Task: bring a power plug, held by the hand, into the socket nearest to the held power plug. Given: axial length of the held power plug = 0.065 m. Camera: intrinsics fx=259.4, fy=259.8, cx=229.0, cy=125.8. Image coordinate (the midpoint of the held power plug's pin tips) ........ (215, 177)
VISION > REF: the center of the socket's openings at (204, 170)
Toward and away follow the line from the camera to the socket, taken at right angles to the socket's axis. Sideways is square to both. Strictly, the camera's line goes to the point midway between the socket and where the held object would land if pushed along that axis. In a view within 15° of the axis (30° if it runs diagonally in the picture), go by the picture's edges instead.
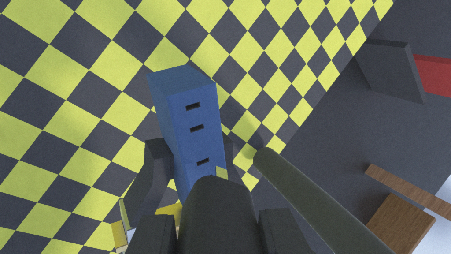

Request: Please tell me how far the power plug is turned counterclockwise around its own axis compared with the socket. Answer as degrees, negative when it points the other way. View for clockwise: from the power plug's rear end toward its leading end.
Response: -33
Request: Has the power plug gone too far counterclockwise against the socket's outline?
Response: No
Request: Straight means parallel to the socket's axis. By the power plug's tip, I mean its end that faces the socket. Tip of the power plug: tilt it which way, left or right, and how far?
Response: 21° to the left
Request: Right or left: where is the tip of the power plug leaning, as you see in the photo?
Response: right
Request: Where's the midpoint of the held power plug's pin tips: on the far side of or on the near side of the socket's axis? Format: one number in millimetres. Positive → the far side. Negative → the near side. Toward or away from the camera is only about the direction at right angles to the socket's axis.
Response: -3.5
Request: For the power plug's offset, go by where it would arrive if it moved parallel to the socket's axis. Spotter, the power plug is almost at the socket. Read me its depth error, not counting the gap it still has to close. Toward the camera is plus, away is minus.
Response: +3.5 mm
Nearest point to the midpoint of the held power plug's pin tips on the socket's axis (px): (214, 184)
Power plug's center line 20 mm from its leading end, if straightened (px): (234, 201)
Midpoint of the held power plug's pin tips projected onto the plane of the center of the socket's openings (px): (205, 164)
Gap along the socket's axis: 13.5 mm
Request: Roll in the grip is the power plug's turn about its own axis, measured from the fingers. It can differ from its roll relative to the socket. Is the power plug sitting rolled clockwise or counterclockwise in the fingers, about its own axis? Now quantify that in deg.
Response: 27 degrees clockwise
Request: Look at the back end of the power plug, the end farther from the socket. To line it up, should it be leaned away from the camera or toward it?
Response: Away
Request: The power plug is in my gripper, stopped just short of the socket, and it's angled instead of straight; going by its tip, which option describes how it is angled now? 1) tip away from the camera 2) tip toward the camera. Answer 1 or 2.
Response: 1
